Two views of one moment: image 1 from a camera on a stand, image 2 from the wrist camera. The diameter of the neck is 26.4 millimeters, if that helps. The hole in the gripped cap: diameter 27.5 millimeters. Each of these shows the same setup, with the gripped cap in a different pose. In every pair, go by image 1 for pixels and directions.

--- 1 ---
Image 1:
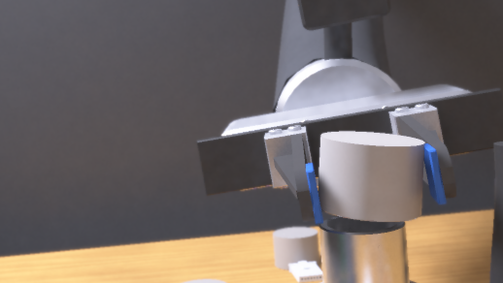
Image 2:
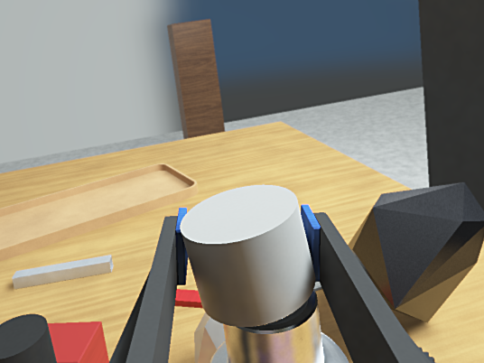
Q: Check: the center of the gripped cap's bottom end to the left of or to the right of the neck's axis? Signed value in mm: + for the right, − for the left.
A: 2.4
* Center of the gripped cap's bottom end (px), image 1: (368, 209)
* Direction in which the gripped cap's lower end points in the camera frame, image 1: [-0.05, 1.00, 0.00]

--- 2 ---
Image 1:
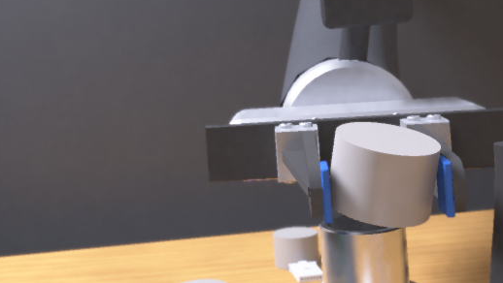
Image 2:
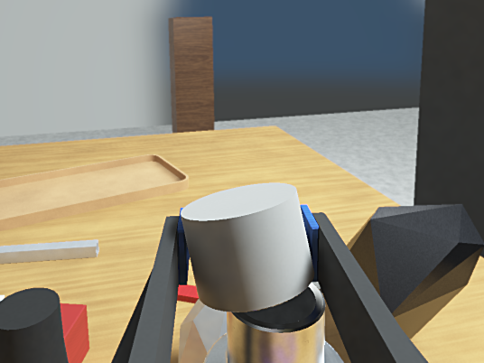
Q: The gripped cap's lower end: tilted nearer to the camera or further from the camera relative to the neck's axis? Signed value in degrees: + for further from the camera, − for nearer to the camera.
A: 9
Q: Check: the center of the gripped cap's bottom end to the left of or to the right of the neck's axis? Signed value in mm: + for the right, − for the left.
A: 5.2
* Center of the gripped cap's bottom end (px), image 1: (377, 206)
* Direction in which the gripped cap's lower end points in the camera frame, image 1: [-0.10, 0.98, 0.17]

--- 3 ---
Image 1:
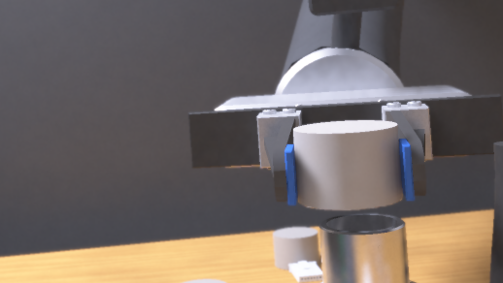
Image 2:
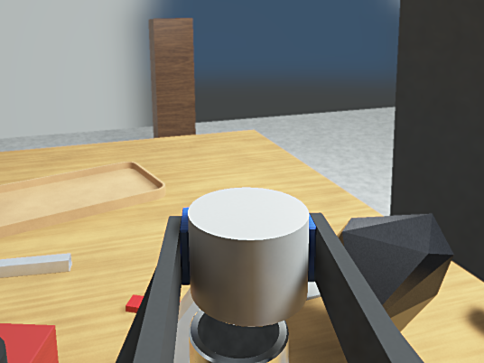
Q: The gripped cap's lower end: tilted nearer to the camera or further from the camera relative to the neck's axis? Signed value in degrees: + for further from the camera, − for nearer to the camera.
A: 0
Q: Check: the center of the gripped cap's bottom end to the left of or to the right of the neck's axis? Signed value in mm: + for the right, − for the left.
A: -3.1
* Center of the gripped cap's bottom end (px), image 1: (349, 199)
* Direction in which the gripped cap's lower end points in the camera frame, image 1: [0.07, 1.00, -0.02]

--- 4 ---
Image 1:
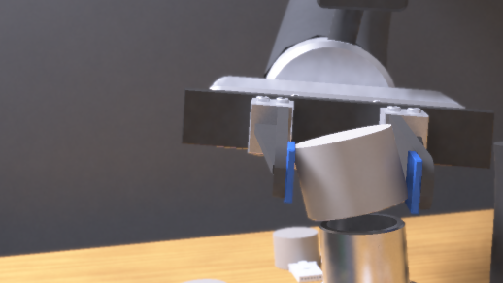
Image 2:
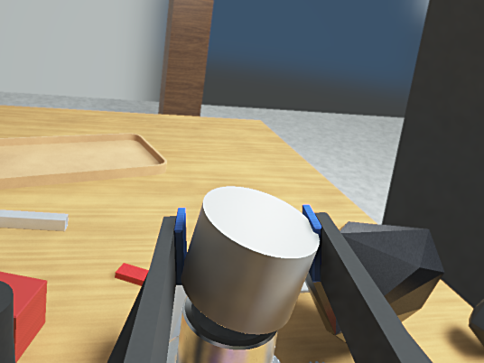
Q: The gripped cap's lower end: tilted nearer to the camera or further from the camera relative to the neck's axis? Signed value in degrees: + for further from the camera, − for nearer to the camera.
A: -2
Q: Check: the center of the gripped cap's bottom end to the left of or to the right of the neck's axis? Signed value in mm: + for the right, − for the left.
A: -0.7
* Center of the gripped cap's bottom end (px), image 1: (358, 206)
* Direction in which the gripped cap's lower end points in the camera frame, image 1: [0.23, 0.97, -0.08]

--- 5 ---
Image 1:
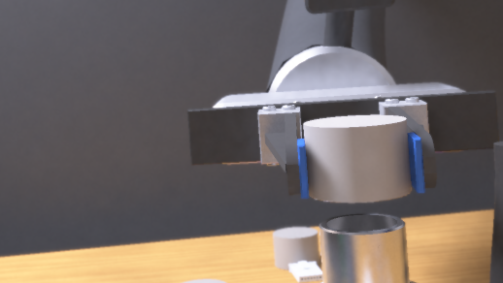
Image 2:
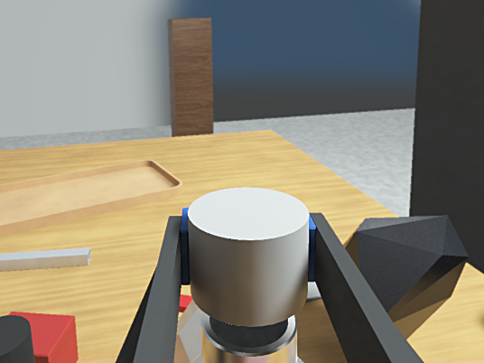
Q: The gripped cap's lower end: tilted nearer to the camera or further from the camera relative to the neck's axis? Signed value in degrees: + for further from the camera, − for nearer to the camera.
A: 0
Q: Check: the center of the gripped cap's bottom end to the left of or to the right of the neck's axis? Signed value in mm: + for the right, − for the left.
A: 0.0
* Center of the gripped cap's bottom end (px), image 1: (359, 192)
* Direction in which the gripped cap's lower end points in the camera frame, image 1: [0.07, 1.00, -0.02]

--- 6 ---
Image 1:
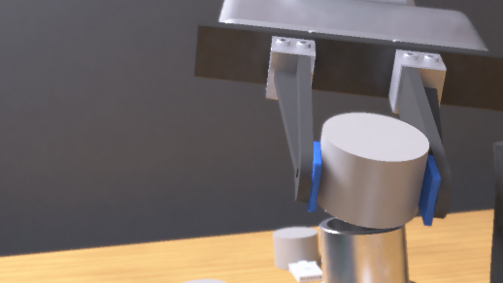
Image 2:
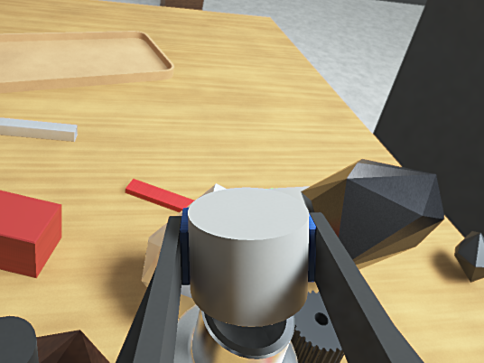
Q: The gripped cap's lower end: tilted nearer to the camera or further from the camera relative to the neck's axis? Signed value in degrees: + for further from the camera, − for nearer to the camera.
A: 19
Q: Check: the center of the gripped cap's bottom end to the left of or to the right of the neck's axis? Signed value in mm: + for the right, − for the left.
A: 1.5
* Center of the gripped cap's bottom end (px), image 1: (365, 200)
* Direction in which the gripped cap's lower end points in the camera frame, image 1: [-0.08, 0.94, 0.32]
